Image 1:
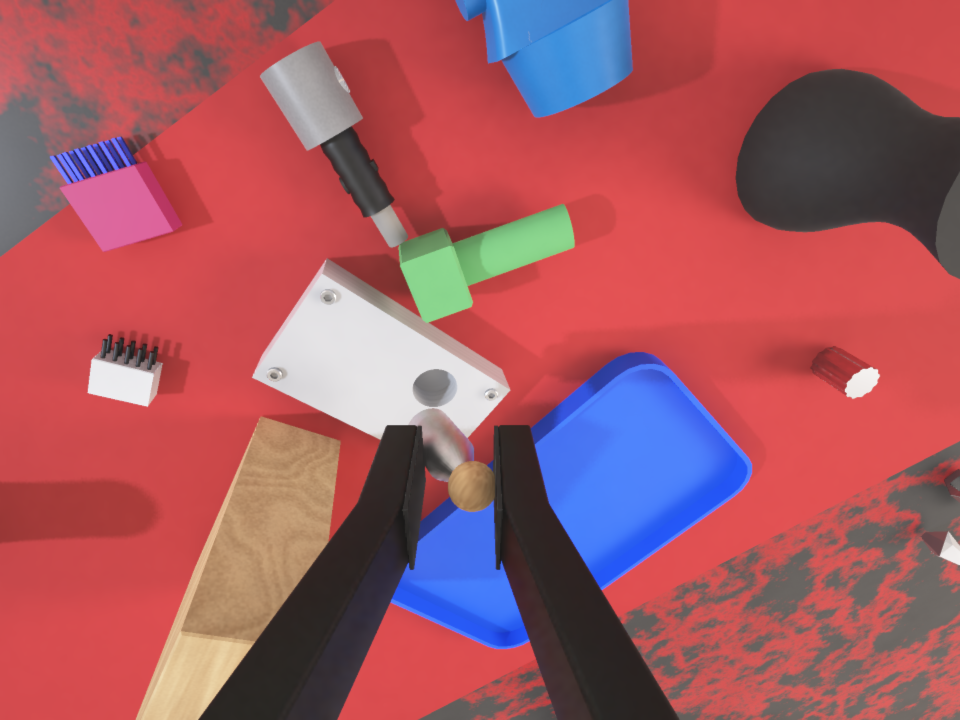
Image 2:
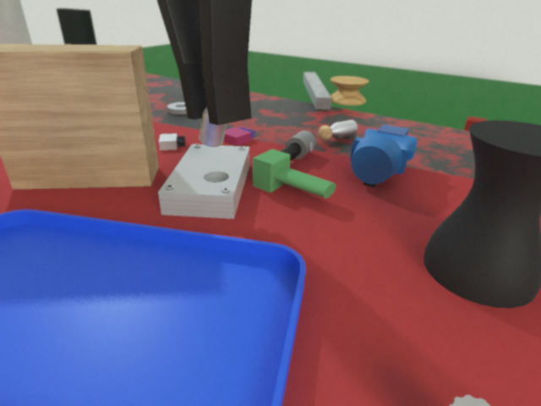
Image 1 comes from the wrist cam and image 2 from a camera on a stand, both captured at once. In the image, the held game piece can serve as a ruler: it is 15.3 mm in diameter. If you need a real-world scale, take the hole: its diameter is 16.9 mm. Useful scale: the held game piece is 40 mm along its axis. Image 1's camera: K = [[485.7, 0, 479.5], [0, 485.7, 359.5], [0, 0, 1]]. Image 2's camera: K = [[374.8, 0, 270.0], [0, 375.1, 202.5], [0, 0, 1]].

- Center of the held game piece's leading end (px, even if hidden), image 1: [427, 428]
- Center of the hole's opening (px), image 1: [435, 388]
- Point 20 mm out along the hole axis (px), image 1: [440, 420]
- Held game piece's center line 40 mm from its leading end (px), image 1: [483, 500]
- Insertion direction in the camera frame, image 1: [-0.17, -0.49, 0.86]
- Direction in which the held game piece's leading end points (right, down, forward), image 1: [-0.46, -0.37, 0.81]
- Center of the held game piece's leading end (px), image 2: [210, 140]
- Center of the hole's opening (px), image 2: [216, 176]
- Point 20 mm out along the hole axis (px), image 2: [214, 148]
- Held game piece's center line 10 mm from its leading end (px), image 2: [213, 127]
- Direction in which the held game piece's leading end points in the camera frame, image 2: [-0.26, 0.72, 0.65]
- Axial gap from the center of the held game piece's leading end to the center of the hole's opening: 23.7 mm
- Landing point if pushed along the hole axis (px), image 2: [212, 174]
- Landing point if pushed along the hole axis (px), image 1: [422, 389]

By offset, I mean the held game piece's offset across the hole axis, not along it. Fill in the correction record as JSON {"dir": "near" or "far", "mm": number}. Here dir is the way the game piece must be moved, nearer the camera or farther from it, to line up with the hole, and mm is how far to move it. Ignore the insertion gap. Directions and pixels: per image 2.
{"dir": "near", "mm": 4.1}

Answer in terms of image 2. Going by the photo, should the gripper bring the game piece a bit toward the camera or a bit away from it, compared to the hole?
A bit toward the camera, 4.1 mm.

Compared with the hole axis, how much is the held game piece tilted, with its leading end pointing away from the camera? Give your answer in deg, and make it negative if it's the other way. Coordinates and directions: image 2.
14

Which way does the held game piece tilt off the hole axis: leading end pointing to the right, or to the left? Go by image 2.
Left

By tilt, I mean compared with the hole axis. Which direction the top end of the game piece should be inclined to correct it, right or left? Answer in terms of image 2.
It should be inclined to the left.
